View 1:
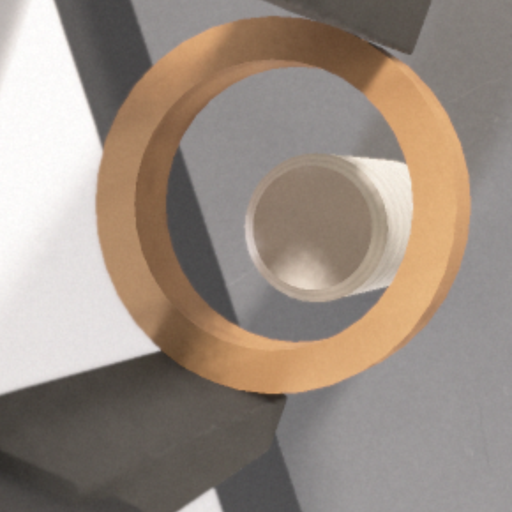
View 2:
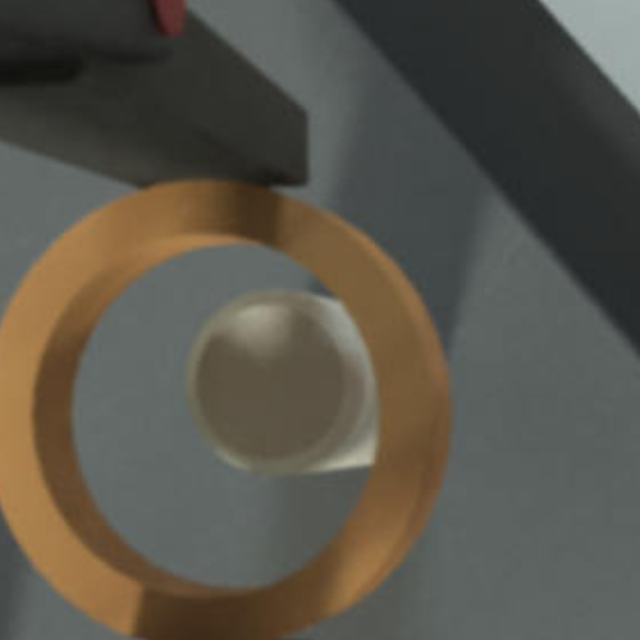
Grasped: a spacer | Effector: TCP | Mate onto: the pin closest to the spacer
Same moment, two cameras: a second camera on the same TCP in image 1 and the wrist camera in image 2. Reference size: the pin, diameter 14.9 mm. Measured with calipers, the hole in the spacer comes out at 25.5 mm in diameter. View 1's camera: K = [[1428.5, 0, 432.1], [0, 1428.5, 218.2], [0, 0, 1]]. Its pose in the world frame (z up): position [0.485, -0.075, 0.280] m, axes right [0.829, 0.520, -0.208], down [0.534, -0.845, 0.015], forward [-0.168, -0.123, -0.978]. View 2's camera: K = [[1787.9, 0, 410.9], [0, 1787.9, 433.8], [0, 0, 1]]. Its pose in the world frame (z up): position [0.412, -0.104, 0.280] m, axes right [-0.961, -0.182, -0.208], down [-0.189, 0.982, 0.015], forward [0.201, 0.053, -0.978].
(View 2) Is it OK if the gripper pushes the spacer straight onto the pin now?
Yes. It's lined up and straight, so slide it straight on.
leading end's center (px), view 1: (295, 204)
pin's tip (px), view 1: (311, 227)
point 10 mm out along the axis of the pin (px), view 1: (280, 230)
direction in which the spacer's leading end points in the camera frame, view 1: [0.20, -0.02, 0.98]
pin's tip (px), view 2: (269, 382)
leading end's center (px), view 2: (233, 415)
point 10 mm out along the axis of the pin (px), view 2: (230, 380)
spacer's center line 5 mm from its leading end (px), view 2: (211, 415)
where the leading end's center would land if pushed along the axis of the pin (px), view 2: (267, 415)
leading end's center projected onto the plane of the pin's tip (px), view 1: (322, 204)
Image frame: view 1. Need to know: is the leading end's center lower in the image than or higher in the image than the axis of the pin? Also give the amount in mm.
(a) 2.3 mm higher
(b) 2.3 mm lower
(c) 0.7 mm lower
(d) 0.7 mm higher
a
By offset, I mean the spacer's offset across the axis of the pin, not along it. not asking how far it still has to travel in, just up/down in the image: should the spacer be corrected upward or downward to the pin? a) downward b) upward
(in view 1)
a
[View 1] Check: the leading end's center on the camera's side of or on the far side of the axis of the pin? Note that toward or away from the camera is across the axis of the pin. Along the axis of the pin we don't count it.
camera's side
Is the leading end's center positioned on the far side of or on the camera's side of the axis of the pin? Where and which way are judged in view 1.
camera's side
